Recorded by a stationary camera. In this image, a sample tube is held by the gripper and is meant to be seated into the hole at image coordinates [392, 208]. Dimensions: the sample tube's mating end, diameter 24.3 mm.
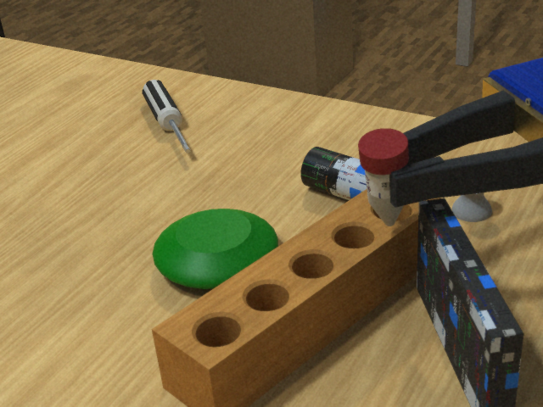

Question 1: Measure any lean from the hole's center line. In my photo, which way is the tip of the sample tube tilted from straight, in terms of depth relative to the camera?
Away from the camera
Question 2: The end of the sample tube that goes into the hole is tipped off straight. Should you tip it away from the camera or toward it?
toward
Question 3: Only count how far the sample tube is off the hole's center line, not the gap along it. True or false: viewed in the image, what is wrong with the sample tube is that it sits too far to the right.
False
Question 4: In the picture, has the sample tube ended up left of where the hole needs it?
Yes
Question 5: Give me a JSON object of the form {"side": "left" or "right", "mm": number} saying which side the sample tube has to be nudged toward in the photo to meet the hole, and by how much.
{"side": "right", "mm": 2}
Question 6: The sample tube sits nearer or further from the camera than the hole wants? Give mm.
Nearer, 30 mm.
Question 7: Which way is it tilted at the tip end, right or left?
right
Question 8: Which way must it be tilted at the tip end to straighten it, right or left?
left
